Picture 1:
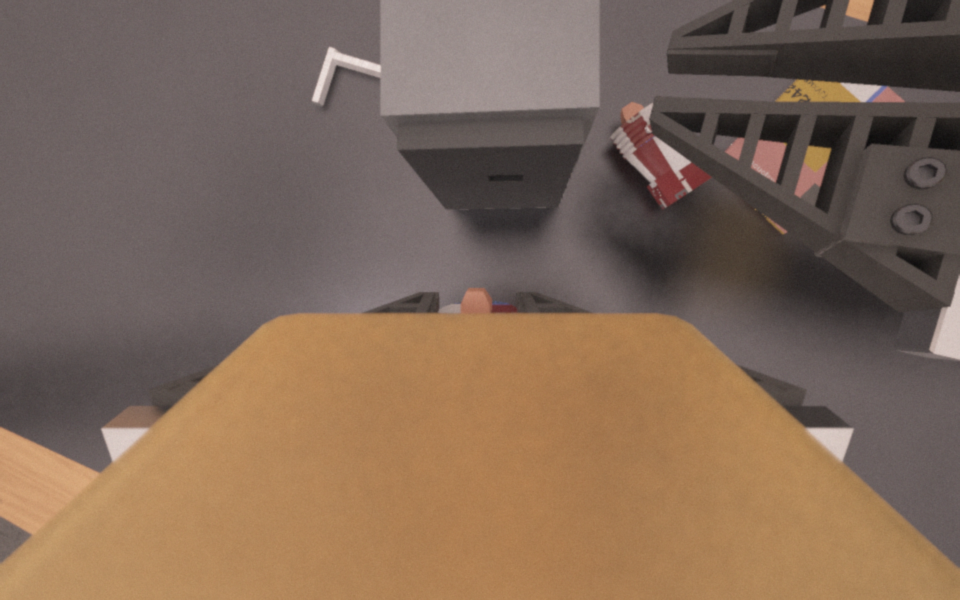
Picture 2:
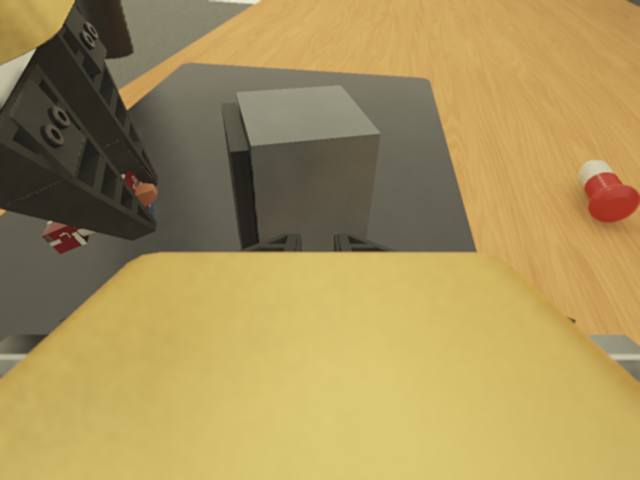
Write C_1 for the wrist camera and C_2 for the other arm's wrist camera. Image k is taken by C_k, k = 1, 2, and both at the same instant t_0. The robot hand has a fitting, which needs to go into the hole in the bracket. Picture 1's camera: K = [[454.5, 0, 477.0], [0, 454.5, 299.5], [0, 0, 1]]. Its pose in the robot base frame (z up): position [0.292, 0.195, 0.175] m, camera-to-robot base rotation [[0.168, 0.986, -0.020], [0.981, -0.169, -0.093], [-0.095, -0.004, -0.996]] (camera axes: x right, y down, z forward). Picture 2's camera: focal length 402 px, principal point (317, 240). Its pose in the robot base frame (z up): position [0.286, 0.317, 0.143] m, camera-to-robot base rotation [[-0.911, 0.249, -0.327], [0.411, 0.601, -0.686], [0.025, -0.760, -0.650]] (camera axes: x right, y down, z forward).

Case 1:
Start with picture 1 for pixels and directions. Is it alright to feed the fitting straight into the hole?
Not yet. Swing the fitting's tail end 2.6° left and 18.3° closer to the camera, pivoting on its tip. Turn it 3.2° clockwise, as seen from its tail end. Move the fitting 7.4 mm right and 1.6 mm closer to the camera. Then slide it straight in.
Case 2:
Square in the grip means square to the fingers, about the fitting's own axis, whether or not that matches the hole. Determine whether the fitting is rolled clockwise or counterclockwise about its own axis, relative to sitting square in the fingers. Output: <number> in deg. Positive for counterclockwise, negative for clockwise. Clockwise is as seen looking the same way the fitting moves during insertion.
8.1
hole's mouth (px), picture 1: (505, 178)
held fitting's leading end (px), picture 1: (475, 289)
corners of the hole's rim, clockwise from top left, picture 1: (488, 175), (522, 174), (522, 181), (489, 182)
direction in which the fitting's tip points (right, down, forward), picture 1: [-0.05, -0.95, -0.31]
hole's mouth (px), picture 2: (233, 190)
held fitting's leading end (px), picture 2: (155, 190)
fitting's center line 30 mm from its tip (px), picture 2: (76, 223)
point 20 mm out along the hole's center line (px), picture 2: (174, 197)
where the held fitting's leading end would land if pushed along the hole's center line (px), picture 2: (232, 181)
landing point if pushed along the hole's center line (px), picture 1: (475, 180)
